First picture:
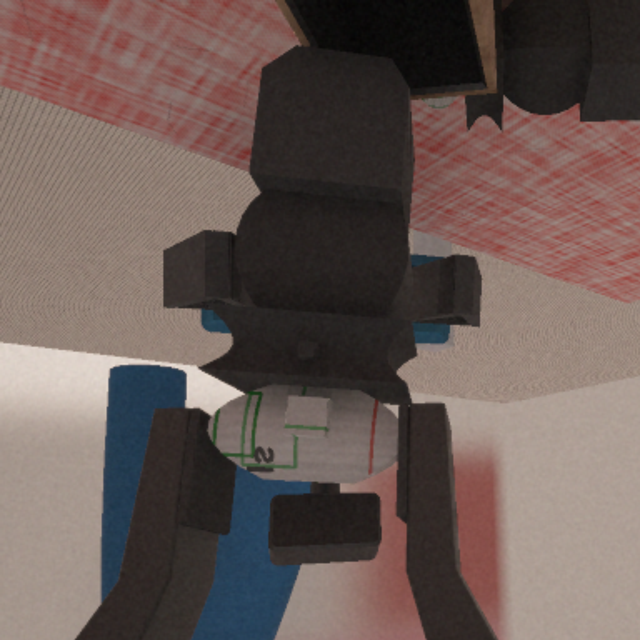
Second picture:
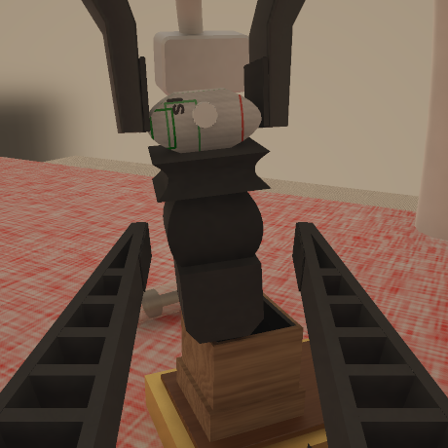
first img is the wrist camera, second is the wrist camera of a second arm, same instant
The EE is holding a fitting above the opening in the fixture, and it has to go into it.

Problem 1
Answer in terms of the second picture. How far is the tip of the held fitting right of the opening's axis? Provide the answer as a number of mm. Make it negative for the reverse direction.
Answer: -7

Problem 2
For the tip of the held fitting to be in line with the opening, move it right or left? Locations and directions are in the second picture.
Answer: right

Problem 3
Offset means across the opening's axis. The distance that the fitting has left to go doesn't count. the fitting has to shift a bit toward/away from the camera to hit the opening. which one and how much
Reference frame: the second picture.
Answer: away, 12 mm

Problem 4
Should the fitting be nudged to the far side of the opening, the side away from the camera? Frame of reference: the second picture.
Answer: Yes

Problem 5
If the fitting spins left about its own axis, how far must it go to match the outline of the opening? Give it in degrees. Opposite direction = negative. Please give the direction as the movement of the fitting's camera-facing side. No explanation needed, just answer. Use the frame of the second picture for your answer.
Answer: -12

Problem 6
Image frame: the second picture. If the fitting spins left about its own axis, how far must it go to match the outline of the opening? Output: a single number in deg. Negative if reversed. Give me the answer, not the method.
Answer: -12

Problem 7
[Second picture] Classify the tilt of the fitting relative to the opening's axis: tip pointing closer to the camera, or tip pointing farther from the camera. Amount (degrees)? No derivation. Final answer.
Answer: 3 degrees farther

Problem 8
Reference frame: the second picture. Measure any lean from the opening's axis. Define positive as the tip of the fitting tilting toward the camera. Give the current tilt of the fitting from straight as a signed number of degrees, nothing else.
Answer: -3

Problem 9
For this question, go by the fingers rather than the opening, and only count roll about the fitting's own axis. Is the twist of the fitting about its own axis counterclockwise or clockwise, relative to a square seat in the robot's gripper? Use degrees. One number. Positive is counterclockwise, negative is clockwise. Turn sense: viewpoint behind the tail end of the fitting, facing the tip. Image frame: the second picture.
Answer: -5

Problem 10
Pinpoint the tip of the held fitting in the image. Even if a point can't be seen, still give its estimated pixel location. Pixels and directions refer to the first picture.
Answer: x=350, y=81

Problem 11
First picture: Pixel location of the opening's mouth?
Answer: x=394, y=42

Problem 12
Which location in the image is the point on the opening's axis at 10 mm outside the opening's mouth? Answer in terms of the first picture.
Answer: x=394, y=88

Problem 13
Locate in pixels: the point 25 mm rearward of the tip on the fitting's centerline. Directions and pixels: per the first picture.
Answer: x=339, y=191

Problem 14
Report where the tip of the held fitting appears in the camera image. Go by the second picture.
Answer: x=220, y=326

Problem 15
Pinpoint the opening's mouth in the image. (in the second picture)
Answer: x=239, y=313

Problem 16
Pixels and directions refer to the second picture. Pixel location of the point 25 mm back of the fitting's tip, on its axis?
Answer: x=214, y=266

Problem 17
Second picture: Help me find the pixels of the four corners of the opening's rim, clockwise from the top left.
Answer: x=189, y=303, x=256, y=292, x=293, y=324, x=218, y=340

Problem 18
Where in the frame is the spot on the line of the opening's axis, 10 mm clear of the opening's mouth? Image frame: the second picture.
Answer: x=239, y=291

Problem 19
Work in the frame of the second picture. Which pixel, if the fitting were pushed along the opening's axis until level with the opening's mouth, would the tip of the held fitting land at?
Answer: x=220, y=329

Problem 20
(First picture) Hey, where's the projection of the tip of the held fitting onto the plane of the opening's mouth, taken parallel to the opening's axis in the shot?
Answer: x=350, y=75
